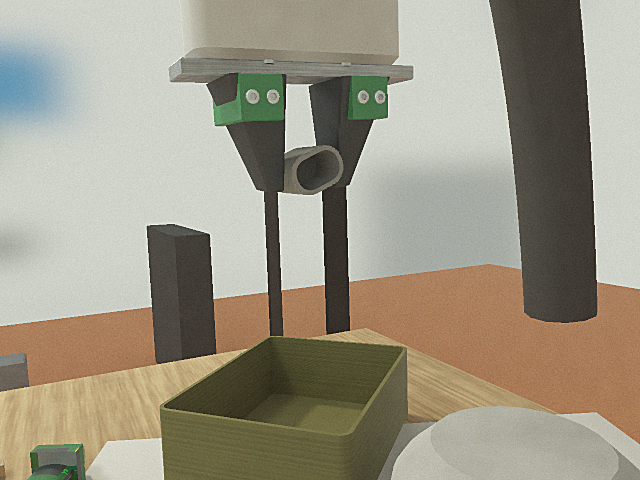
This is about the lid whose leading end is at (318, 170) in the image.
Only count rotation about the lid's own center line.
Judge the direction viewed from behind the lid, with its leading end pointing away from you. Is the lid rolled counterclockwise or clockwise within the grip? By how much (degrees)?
Clockwise, 22 degrees
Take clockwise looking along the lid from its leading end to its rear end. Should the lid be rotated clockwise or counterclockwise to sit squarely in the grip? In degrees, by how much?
Clockwise, 22 degrees
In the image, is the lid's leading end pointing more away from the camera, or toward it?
Toward
